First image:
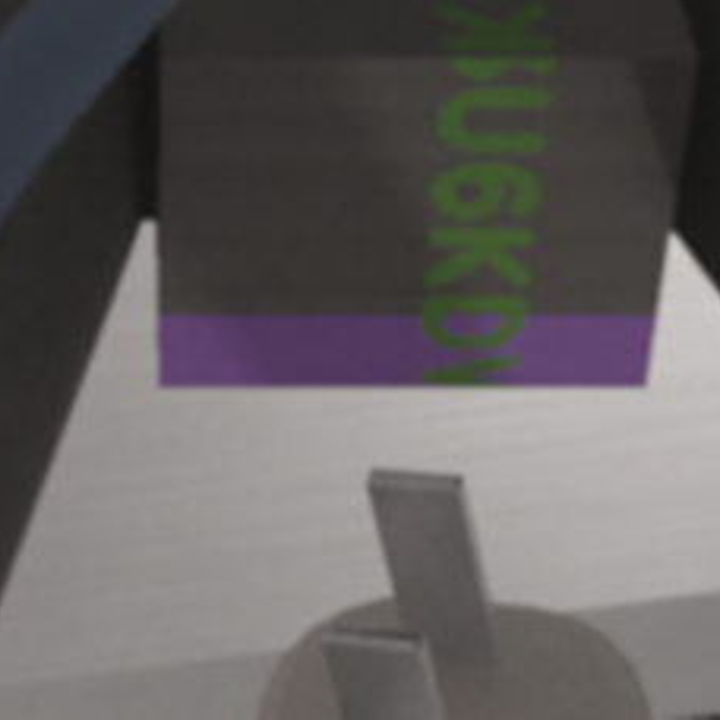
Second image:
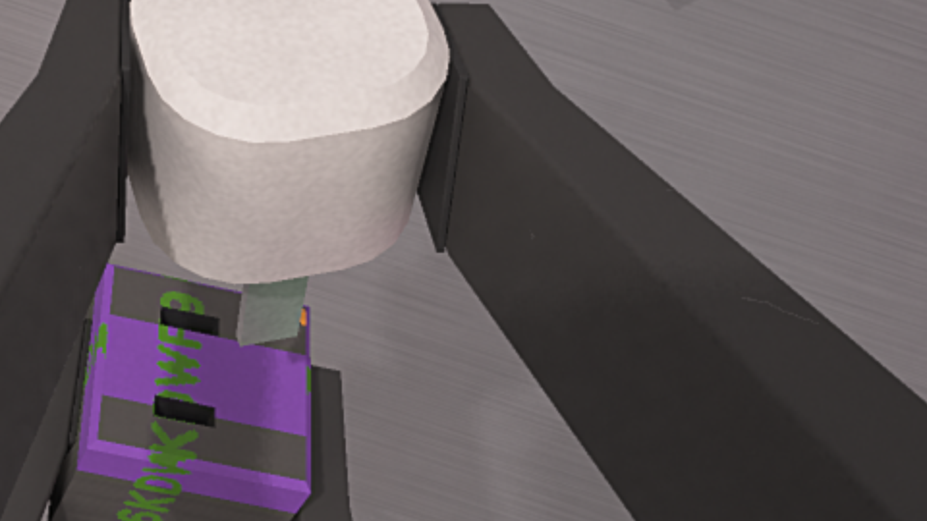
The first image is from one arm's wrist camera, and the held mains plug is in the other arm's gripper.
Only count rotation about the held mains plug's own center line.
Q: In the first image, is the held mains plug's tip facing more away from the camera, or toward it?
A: Toward
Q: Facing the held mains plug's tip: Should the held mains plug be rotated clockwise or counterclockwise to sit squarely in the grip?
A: Counterclockwise
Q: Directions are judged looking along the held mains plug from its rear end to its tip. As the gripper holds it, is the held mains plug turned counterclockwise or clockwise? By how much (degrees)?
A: 14° counterclockwise
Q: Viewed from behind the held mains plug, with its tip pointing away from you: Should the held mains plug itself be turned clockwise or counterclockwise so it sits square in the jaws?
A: Clockwise
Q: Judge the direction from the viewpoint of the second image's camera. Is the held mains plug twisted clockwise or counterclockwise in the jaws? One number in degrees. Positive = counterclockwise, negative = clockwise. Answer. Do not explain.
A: 14
